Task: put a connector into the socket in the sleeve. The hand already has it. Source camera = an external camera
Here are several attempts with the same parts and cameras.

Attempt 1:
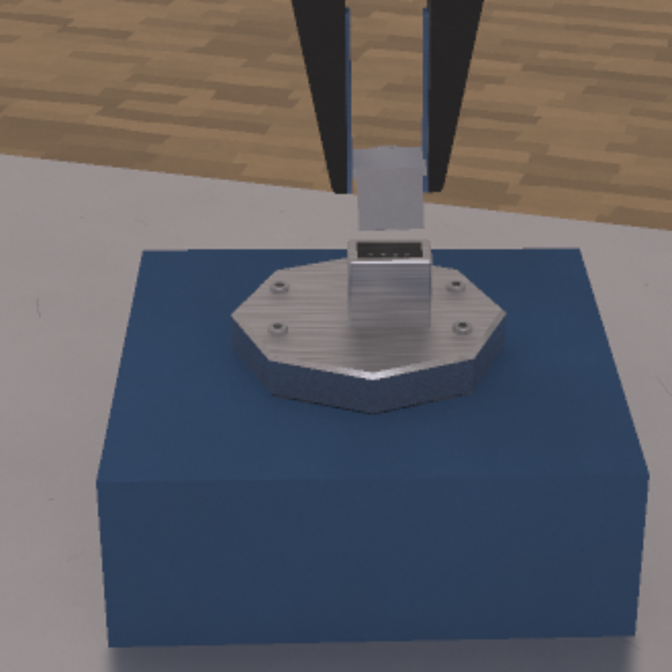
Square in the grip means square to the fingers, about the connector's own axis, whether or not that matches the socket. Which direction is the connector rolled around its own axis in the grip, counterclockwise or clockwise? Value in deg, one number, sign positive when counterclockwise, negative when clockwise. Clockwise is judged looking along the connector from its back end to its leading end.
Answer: 0.1
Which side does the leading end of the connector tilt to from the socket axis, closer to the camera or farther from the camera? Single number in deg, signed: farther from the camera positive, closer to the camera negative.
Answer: 8.5
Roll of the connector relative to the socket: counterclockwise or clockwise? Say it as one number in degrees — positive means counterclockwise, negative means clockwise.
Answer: 0.0
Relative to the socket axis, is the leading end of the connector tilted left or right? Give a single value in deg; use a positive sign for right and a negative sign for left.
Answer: 2.3
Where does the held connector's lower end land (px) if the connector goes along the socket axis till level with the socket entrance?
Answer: x=390, y=246
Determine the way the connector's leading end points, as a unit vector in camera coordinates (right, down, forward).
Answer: [0.00, 0.81, 0.59]
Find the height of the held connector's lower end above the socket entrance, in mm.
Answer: 6 mm

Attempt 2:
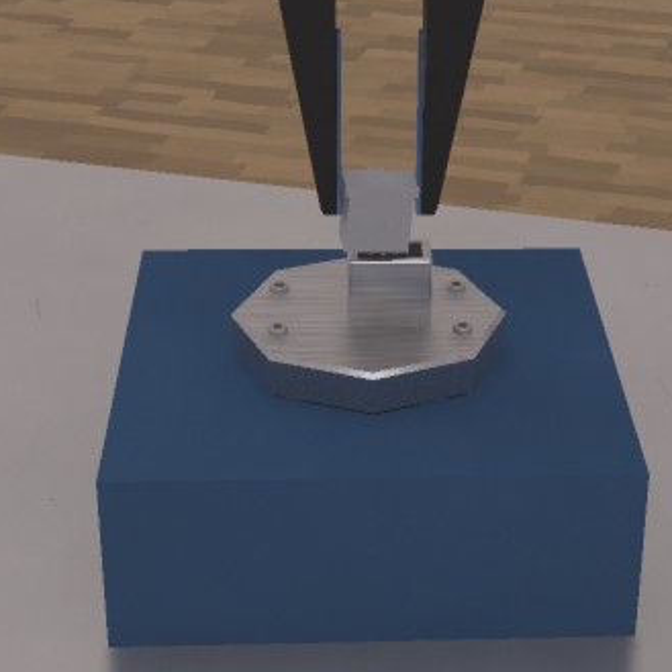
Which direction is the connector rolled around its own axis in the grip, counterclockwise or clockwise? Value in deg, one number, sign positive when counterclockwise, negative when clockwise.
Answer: 7.9
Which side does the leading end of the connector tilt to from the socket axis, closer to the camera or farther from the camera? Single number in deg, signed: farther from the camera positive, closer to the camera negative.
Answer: 4.0
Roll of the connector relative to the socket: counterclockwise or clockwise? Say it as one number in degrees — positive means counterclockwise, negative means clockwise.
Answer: 8.0
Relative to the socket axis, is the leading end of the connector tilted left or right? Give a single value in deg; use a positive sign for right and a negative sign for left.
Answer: -5.1
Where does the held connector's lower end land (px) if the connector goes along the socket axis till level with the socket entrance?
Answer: x=372, y=253
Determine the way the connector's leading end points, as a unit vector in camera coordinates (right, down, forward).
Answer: [-0.12, 0.85, 0.51]
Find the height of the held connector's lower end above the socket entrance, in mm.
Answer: 2 mm
